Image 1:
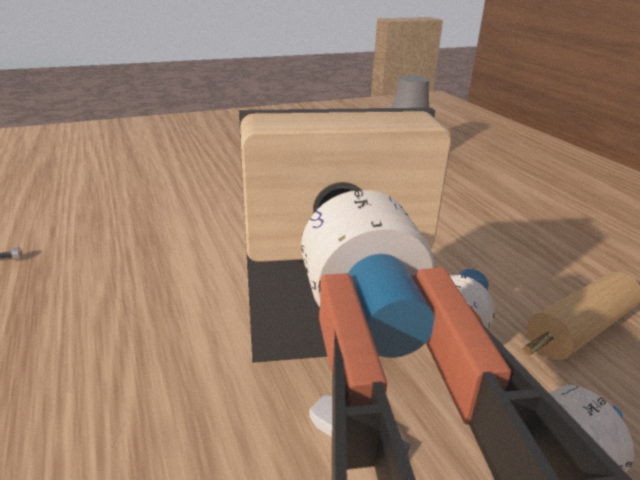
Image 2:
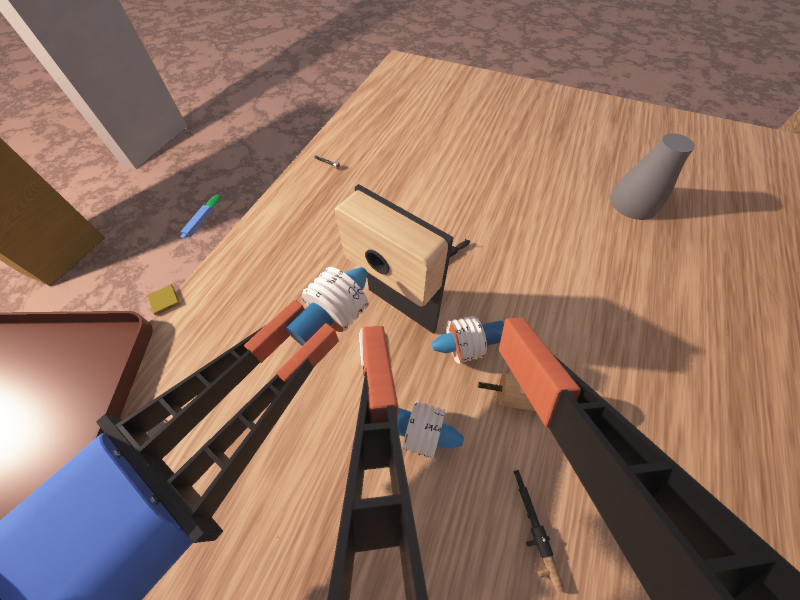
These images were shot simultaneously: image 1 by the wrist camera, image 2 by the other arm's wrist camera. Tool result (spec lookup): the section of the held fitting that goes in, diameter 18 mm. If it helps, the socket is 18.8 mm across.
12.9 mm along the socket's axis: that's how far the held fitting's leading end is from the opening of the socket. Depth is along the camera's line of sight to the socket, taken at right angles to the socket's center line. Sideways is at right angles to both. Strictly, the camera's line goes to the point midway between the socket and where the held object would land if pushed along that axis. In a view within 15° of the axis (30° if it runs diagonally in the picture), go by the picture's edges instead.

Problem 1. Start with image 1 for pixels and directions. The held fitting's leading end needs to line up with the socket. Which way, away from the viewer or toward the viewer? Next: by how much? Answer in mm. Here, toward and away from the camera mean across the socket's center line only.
3.3 mm away

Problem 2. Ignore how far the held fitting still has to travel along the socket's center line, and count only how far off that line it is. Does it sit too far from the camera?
No.

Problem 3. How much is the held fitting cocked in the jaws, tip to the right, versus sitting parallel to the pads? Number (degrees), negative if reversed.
-2

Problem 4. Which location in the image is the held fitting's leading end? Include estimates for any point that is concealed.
[345, 216]

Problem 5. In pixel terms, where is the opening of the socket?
[341, 209]

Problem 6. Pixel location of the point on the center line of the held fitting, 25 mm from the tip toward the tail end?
[360, 249]

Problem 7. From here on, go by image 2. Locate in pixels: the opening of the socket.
[376, 262]

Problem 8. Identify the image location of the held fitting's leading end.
[364, 270]

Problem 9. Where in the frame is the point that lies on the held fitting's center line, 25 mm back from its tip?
[341, 293]

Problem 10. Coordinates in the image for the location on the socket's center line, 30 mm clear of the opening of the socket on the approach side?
[349, 288]

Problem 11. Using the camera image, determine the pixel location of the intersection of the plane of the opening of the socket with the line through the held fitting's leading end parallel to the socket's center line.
[375, 259]

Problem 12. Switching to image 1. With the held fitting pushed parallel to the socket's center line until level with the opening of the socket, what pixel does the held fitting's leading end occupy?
[339, 202]

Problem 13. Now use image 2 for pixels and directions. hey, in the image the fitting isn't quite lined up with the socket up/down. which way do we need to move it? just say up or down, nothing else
down
